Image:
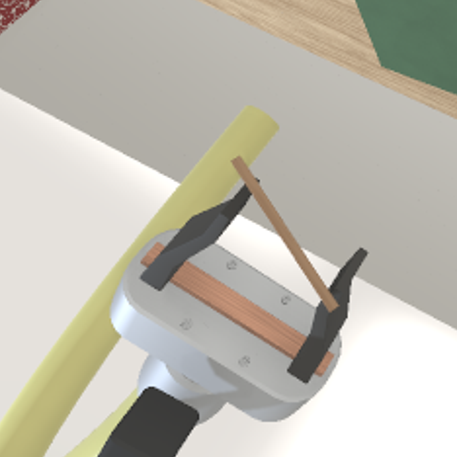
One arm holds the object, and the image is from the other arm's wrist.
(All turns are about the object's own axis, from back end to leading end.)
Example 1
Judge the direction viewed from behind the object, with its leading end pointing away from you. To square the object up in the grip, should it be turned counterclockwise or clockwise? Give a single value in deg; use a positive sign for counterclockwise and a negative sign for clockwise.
-21
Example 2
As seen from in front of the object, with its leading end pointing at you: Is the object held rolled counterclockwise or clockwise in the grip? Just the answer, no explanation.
Clockwise
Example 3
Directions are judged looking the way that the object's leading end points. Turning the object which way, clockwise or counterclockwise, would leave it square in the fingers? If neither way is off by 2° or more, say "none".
Clockwise
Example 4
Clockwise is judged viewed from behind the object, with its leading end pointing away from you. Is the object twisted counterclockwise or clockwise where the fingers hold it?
Counterclockwise
